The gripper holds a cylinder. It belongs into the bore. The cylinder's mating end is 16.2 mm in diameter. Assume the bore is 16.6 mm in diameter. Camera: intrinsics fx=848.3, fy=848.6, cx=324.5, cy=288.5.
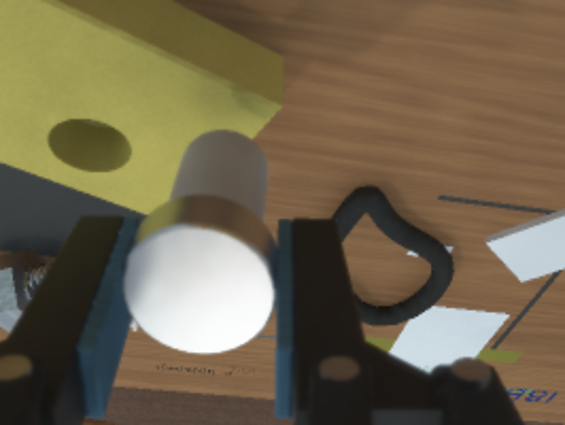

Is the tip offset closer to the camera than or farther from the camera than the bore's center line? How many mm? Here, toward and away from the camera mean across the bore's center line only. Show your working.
Tip at (224, 170), bore at (90, 146)
Gap along the axis ≈ 15.0 mm
Pushed straight in, it lands at (229, 110)
Its miss has a component of 57.9 px closer to the camera
Scale that way ≈ 3.34 px/mm
Offset = 57.9 / 3.34 = 17.3 mm
=> 17.3 mm closer
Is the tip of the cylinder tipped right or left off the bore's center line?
right
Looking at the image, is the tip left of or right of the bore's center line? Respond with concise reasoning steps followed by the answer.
Tip at (224, 170), bore at (90, 146)
Gap along the axis ≈ 15.0 mm
Pushed straight in, it lands at (229, 110)
Its miss has a component of 133.5 px right
Scale that way ≈ 5.15 px/mm
Offset = 133.5 / 5.15 = 25.9 mm
=> right
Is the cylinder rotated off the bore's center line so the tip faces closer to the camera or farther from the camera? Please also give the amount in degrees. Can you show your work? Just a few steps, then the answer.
If it were straight, the cylinder would be seen about 51° from end-on
It's seen about 25° from end-on
Its rear end leans 51 - 25 = 26° closer to the camera, so its tip points farther from the camera
=> 26° farther
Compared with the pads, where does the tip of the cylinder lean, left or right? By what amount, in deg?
2° right
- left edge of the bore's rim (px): (47, 140)
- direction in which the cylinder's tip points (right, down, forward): [-0.01, -0.54, 0.84]
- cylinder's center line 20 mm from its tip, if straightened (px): (218, 261)
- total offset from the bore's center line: 31.2 mm
